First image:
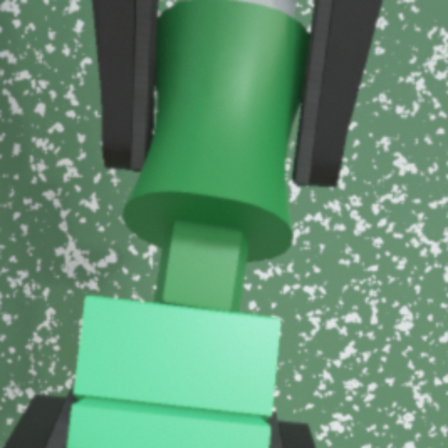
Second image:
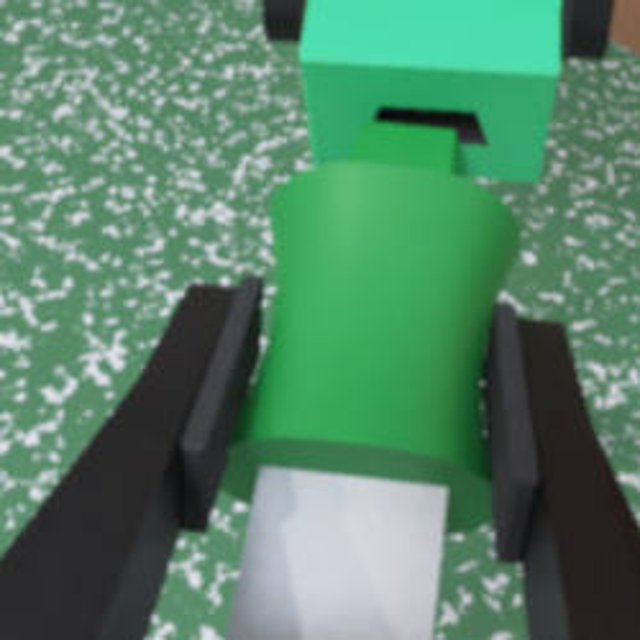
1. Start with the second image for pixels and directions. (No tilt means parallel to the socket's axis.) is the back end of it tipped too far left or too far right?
left
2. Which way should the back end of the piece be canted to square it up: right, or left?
It should be canted right.
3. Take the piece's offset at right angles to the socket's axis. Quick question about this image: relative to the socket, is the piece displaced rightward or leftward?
It's displaced leftward.
